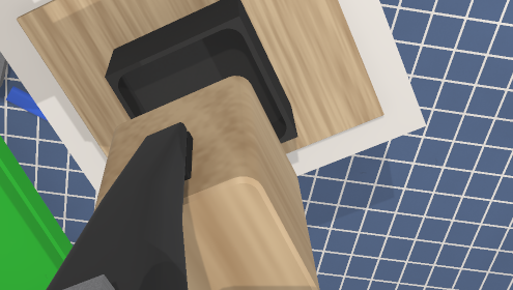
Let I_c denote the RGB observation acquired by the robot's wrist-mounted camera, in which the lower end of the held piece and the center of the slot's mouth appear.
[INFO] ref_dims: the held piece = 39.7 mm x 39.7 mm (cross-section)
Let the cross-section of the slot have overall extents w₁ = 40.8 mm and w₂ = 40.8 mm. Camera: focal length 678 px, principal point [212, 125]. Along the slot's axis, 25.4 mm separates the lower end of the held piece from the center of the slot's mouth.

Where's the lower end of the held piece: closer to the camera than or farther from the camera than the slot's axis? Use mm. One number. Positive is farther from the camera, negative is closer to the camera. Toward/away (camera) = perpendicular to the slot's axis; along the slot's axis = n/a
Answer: +1.9
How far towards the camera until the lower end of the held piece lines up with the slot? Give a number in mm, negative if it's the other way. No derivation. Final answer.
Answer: +1.9
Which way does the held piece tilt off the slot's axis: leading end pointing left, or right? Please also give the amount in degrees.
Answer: 0°
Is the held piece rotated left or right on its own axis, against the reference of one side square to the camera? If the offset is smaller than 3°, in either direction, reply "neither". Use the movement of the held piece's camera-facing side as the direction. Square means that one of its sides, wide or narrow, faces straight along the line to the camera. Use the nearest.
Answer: left
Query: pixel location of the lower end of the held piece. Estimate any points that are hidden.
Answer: [207, 157]
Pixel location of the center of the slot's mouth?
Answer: [203, 107]
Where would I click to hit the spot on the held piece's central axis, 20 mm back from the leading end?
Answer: [207, 200]
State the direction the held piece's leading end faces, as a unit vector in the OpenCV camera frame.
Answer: [0.00, -0.49, 0.87]
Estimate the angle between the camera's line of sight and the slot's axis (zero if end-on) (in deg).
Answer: 28
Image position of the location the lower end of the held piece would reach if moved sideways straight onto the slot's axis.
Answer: [202, 151]
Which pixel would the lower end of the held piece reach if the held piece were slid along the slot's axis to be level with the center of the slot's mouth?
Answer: [208, 113]
